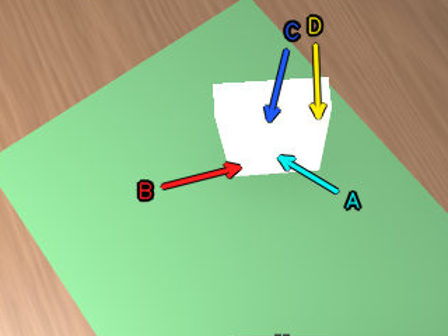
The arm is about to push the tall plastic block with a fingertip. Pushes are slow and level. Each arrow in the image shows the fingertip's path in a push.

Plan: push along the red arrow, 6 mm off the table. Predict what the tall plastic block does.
It slides along with almost no turn.

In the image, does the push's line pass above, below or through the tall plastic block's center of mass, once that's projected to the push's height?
Through it

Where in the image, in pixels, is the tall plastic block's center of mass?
(273, 133)

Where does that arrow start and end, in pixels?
From (163, 186) to (238, 167)
